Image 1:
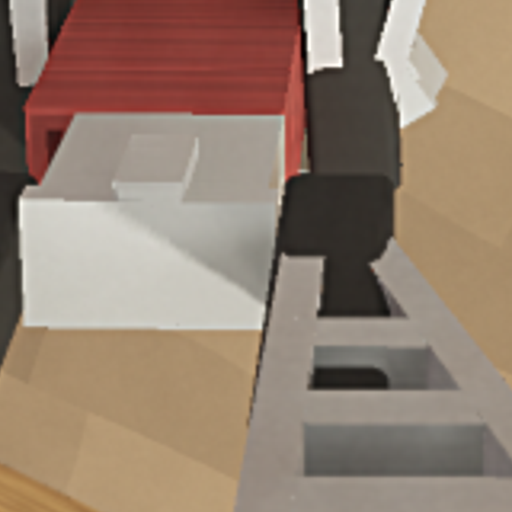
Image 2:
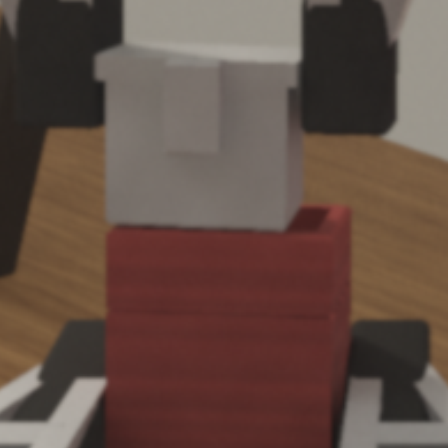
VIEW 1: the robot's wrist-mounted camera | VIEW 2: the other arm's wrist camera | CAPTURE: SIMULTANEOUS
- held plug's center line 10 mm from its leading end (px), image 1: [159, 234]
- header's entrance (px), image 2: [235, 216]
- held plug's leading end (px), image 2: [207, 214]
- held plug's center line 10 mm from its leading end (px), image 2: [208, 99]
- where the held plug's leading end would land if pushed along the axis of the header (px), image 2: [207, 220]

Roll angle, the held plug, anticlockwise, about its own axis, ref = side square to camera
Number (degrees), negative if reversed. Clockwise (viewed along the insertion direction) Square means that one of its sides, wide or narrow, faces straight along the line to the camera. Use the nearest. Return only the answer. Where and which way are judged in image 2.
-14
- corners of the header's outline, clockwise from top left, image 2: [130, 225], [161, 202], [332, 207], [316, 230]
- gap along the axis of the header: 0 mm
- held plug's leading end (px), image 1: [182, 166]
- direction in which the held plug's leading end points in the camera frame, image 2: [-0.03, 0.99, 0.10]
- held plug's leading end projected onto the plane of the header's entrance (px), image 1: [183, 163]

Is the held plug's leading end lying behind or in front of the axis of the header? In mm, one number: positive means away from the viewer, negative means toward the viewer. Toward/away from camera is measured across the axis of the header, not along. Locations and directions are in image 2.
-1

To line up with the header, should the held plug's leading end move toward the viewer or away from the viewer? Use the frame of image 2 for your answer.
away
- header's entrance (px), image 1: [156, 186]

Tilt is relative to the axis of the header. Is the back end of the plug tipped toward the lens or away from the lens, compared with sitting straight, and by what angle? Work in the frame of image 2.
Toward the lens, 3°
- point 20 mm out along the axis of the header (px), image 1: [108, 352]

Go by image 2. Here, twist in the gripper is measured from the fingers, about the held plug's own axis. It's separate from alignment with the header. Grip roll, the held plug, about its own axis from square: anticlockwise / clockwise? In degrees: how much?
0°
